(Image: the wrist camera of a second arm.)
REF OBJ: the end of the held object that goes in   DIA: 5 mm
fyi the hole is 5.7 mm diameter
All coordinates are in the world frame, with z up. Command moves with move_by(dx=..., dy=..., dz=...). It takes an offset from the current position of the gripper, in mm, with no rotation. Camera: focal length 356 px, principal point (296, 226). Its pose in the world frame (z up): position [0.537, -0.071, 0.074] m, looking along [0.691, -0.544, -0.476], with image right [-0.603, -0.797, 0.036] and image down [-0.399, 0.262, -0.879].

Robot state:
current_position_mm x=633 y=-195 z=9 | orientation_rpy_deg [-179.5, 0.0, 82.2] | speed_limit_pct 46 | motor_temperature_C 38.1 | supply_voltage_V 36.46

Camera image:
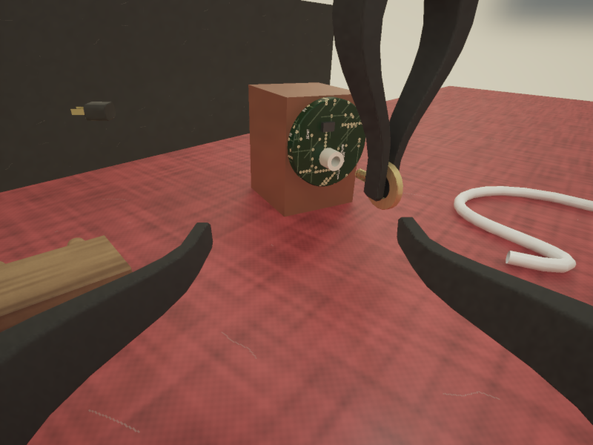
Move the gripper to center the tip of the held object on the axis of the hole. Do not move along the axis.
move_by(dx=0, dy=0, dz=0)
